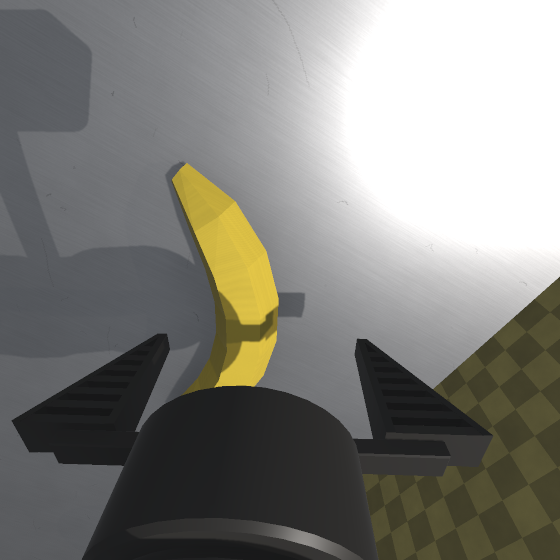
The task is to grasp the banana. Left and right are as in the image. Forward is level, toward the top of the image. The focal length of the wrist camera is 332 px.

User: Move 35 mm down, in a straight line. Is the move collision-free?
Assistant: Yes.

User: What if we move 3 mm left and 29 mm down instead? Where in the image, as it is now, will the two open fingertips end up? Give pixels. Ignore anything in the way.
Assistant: (179, 308) and (340, 312)
